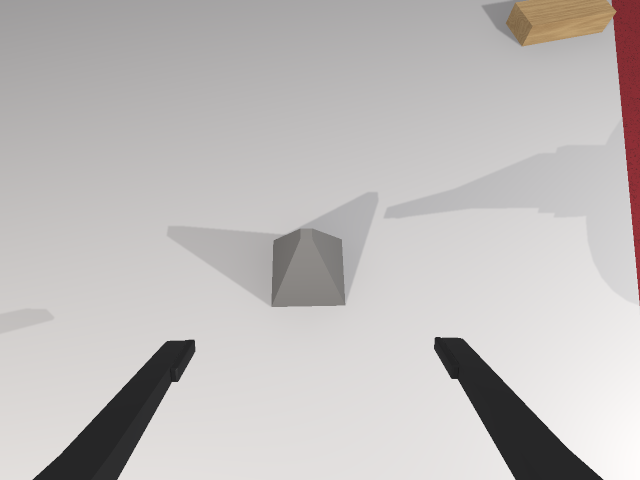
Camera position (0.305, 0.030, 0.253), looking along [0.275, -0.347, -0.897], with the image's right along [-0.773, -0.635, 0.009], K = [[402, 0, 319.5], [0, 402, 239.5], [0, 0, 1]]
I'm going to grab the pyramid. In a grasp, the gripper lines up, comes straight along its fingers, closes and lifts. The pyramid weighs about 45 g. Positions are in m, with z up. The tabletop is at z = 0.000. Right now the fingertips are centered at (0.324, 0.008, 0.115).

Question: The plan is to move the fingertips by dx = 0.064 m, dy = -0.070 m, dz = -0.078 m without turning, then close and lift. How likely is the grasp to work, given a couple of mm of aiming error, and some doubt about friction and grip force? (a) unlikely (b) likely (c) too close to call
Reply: a
